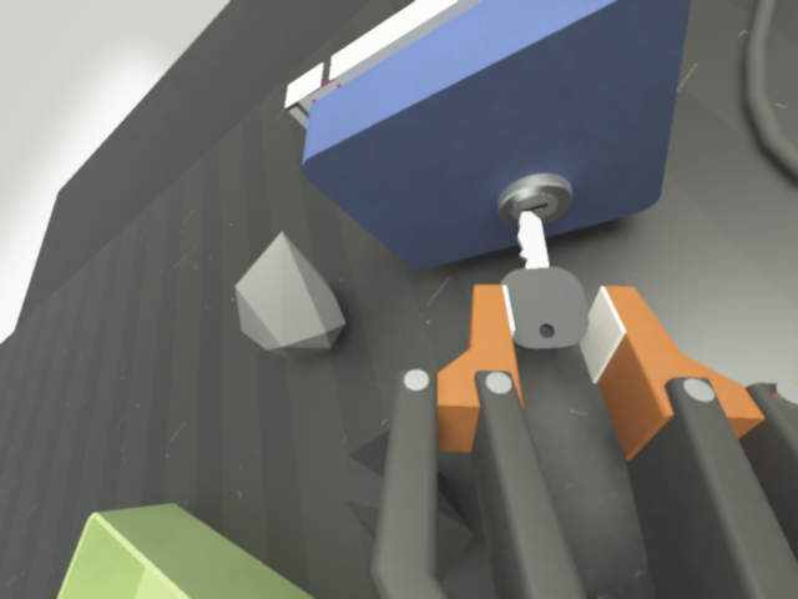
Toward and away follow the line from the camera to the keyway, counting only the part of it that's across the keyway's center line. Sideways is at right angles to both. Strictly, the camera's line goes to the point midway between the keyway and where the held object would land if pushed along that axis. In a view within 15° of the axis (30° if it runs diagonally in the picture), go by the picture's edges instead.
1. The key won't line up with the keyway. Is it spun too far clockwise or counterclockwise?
It's spun 26° too far clockwise.

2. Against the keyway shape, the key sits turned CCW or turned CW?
CW

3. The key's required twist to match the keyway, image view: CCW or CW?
CCW

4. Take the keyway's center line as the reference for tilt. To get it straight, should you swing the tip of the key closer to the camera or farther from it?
farther

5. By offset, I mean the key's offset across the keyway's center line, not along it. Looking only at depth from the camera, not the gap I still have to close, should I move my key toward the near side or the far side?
Toward the far side.

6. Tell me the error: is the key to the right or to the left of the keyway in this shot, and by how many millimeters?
To the left, 2.8 millimeters

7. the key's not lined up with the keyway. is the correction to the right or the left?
to the right

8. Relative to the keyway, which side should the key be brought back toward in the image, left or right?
Right
